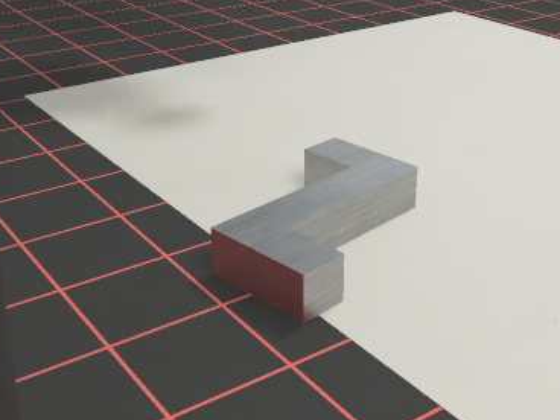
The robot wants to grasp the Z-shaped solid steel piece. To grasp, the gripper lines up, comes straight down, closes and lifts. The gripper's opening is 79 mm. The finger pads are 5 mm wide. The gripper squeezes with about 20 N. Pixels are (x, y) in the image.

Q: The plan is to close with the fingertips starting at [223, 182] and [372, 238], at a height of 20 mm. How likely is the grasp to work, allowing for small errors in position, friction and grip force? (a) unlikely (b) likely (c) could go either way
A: c
